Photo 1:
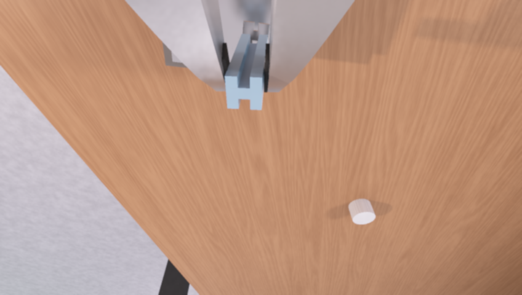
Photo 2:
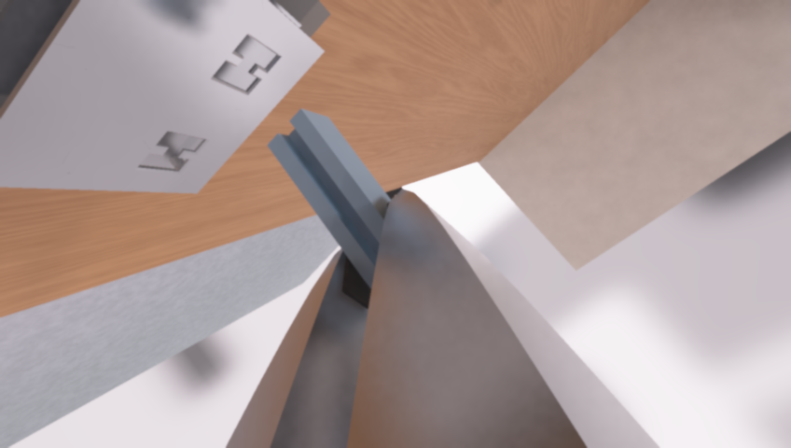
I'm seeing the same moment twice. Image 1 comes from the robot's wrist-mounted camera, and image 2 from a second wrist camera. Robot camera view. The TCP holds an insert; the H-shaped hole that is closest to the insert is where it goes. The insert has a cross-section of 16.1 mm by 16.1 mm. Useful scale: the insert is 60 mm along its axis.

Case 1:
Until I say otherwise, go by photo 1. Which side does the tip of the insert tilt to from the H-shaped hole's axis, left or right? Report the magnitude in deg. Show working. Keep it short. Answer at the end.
Tip at (254, 47)
50 mm back along its center line: (246, 83)
If it were straight, that would be at (252, 84)
The difference has a component of 6.6 px left
At about 2.1 px/mm, that's 6.6 / 2.1 = 3.1 mm
Its tail end leans asin(3.1 / 50) = 4° that way, so its tip points right
So: Right, 4°
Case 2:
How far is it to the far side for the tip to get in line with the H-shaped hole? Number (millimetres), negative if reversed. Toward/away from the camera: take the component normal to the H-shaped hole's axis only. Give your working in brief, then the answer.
Photo 1: tip at (254, 47), H-shaped hole at (255, 36)
Photo 2: tip at (298, 130), H-shaped hole at (248, 67)
Let g be the gap along the axis, d the offset away from photo 1's camera, and s the offset to the right in photo 1
s ≈ 0.0 mm
In photo 1 it looks 6.7 mm out along the axis: 0.29 g + 0.96 d = 6.7
In photo 2 it looks 22.5 mm out along the axis: 0.8 g + 0.57 d - 0.19 s = 22.5
Solving: g = 29.5 mm, d = -1.9 mm
So: 1.9
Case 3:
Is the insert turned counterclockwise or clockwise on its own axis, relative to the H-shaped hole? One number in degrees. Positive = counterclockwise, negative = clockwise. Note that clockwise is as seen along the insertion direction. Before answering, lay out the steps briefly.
Across its tip, its midline runs from (242, 47) to (267, 48)
Matched to the H-shaped hole, that would run from (242, 45) to (267, 49)
So it's rolled about 6° counterclockwise
So: 6
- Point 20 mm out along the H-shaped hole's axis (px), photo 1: (254, 45)
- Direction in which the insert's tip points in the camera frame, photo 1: [0.06, -0.65, 0.76]
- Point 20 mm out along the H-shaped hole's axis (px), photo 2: (284, 109)
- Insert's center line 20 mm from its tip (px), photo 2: (335, 179)
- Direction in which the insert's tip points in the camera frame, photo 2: [-0.60, -0.79, 0.12]
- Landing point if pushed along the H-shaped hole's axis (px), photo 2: (243, 65)
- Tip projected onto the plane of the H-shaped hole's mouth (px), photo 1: (255, 33)
